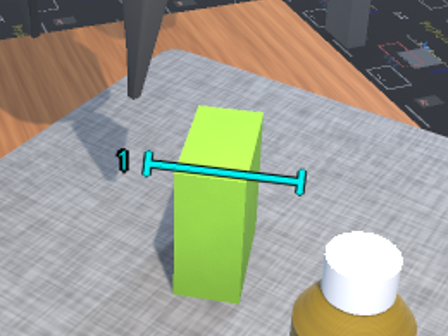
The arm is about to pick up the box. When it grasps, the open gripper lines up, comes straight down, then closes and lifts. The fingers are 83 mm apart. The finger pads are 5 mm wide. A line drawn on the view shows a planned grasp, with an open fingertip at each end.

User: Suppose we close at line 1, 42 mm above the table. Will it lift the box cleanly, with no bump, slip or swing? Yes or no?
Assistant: Yes
